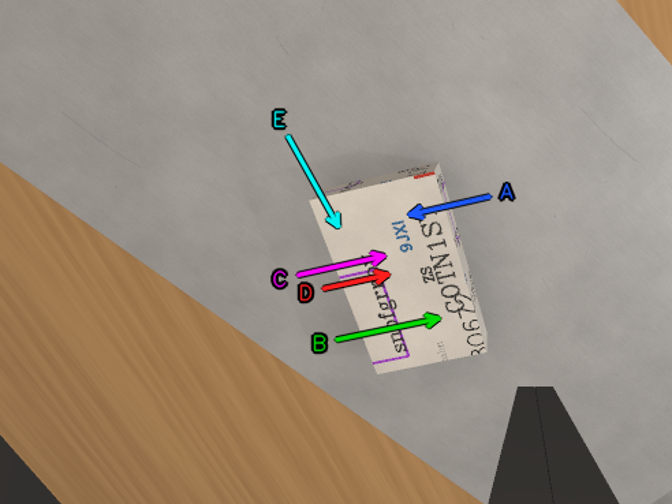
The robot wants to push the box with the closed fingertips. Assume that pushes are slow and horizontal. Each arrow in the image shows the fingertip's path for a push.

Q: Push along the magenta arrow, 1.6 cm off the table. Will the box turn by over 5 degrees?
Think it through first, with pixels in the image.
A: The push goes from (298, 274) to (383, 256).
In the image, it goes mostly right.
The center of mass is at (406, 272). Projected to the push's height, it's at (405, 276).
The push's line passes above the center of mass.
Pushing right, above the center of mass, turns it clockwise.
Answer: Yes
